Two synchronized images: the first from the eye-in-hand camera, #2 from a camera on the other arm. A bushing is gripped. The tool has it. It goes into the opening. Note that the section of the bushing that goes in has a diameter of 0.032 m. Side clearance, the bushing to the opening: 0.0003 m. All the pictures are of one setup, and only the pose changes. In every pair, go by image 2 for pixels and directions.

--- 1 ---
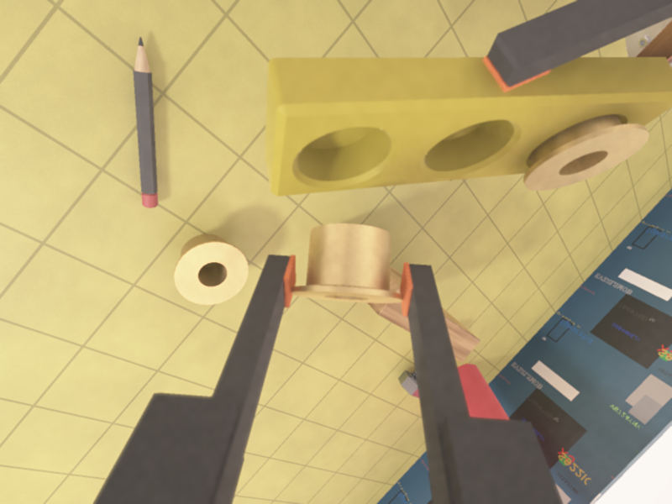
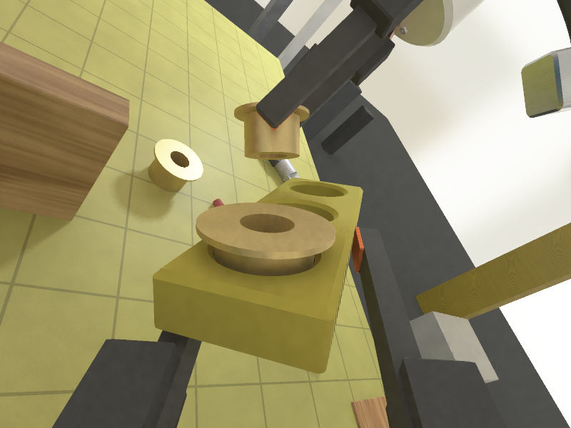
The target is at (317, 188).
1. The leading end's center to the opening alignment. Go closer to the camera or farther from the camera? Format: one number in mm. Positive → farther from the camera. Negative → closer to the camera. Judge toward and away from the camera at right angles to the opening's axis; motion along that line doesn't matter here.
-1.4
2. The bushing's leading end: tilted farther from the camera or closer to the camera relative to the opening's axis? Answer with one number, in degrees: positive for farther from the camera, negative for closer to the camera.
-16
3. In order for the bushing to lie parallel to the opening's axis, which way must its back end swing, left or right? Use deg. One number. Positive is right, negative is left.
6
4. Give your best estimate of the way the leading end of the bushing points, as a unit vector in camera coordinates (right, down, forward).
[0.01, 1.00, 0.04]
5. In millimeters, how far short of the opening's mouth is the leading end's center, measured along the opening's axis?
15.9 mm

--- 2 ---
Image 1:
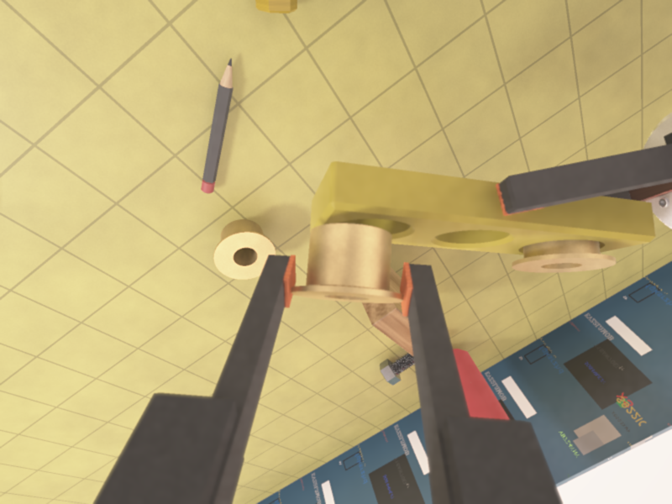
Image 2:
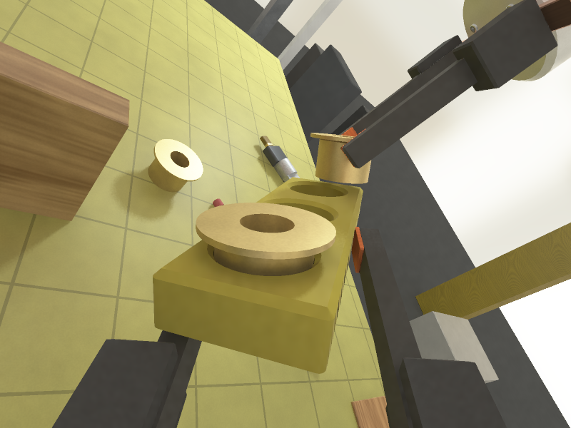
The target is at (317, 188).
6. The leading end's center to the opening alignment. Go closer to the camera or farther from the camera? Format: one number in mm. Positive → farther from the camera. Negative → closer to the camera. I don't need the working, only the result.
-11.0
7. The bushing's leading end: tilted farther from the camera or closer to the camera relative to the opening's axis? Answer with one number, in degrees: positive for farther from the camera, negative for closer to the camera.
-2
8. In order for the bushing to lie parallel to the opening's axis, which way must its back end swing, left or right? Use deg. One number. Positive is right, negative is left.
0
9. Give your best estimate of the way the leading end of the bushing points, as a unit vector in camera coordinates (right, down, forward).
[-0.10, 0.96, 0.28]
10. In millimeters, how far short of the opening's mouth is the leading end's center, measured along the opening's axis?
5.7 mm

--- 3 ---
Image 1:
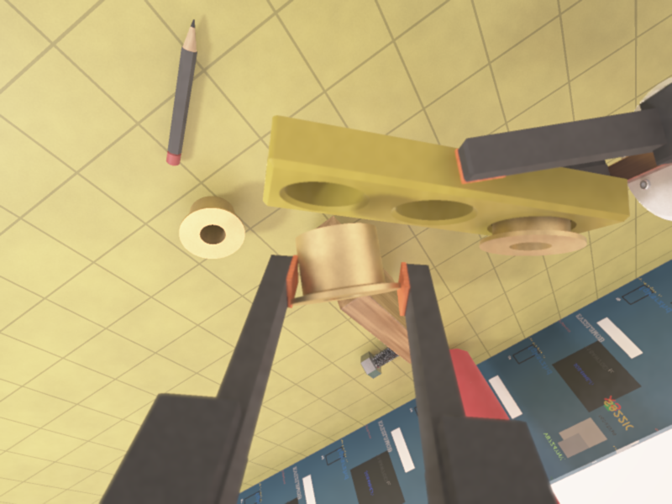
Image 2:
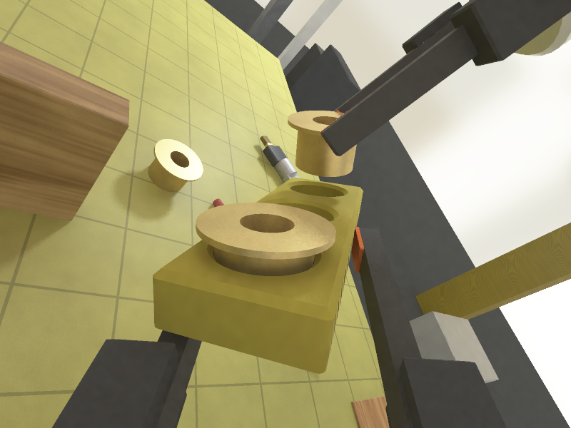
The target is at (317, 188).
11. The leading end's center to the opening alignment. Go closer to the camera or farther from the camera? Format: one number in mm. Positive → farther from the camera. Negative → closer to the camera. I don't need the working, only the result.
5.5
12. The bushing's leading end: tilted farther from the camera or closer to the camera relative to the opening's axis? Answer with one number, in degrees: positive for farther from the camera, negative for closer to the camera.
13
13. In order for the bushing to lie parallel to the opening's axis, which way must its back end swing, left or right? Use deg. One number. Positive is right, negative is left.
1
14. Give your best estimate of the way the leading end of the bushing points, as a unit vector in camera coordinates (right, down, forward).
[-0.05, 0.86, 0.51]
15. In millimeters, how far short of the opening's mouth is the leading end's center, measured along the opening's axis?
14.9 mm

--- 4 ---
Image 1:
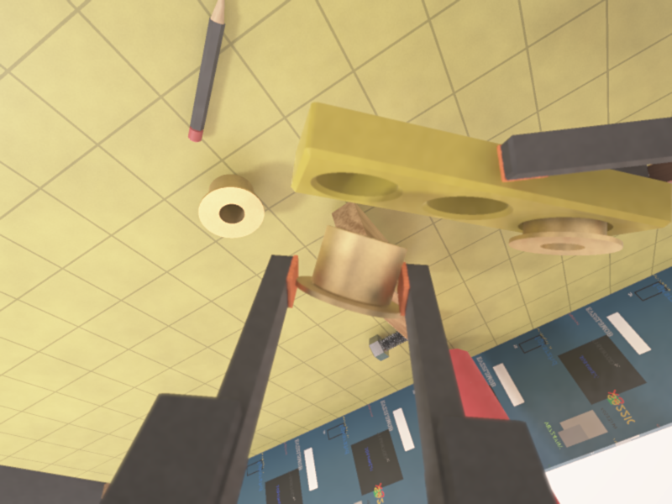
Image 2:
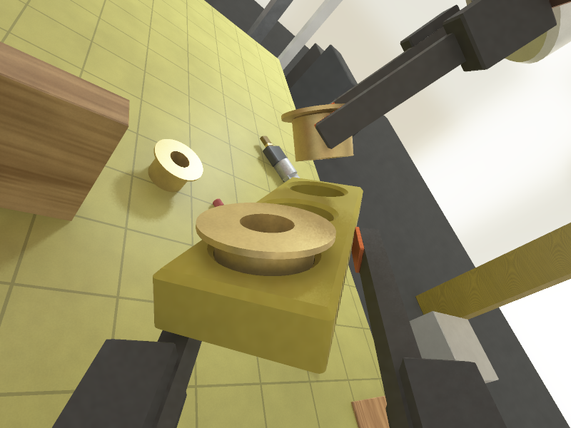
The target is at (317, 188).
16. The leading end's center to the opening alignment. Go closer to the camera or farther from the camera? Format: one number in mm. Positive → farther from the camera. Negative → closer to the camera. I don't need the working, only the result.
6.2
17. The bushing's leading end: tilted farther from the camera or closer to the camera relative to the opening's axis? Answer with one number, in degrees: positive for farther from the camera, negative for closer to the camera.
-9
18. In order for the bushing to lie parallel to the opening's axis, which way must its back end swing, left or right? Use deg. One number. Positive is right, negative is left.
12
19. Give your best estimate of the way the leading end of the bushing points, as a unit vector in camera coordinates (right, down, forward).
[0.10, 0.99, 0.14]
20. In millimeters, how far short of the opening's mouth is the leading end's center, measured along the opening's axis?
18.7 mm

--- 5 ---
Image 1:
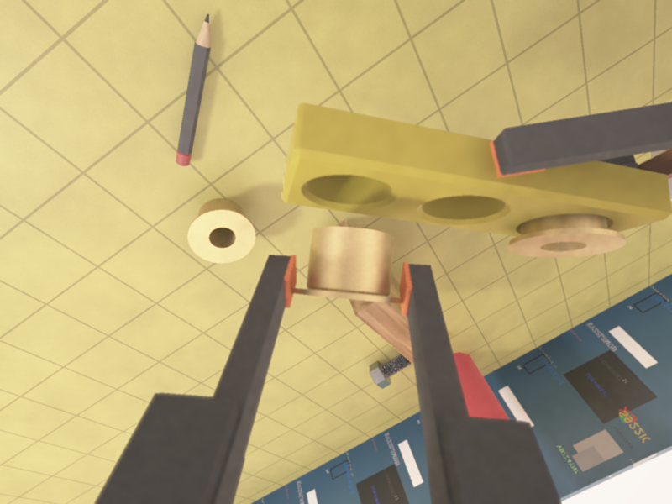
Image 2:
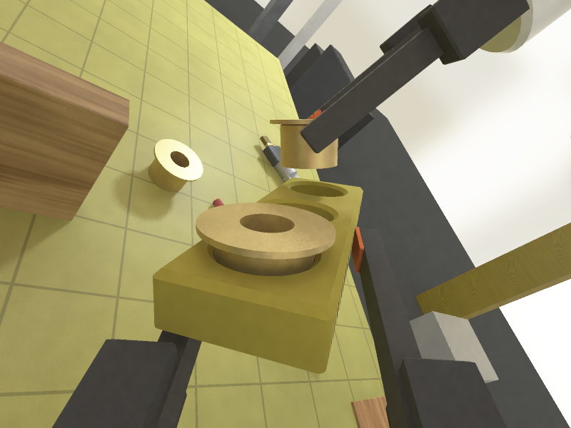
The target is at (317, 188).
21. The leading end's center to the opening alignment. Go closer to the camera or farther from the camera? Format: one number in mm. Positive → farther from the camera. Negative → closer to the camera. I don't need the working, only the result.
3.1
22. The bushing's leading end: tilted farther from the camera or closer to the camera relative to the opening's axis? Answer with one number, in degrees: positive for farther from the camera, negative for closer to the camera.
-1
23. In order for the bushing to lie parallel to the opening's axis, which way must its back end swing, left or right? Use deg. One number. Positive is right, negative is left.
6
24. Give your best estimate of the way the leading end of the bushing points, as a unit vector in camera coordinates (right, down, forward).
[0.01, 0.96, 0.29]
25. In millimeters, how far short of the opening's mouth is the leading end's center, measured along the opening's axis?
13.8 mm

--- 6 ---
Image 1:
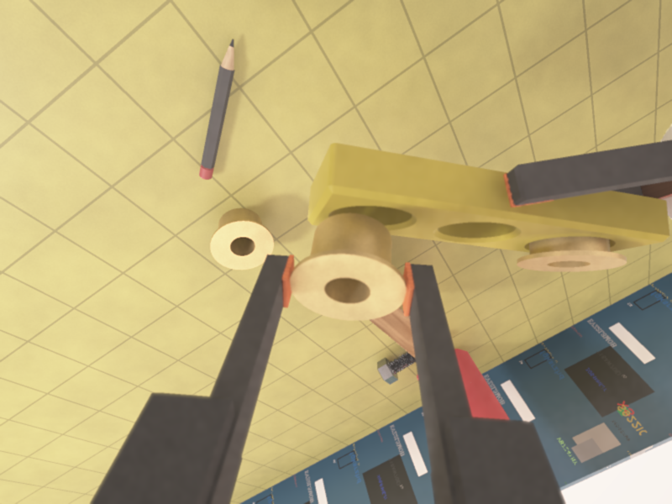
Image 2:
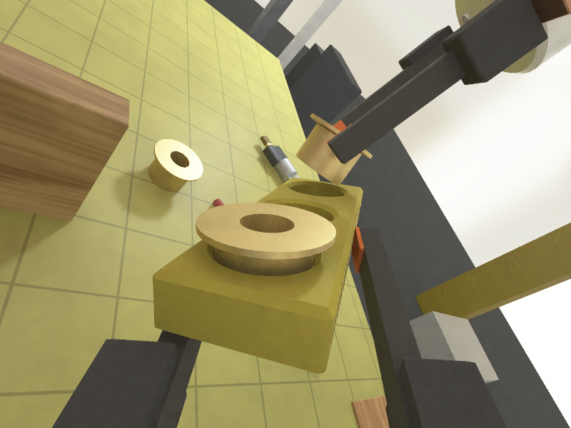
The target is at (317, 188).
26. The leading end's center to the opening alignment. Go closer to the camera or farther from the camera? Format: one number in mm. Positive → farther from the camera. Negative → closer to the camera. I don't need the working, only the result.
-7.4
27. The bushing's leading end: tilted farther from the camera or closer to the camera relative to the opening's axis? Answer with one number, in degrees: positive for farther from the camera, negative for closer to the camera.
-5
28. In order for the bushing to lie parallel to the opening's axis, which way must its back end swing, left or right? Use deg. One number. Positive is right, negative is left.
-28
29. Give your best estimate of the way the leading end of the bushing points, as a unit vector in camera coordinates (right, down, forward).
[-0.56, 0.79, 0.24]
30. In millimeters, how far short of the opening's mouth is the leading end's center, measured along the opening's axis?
9.5 mm
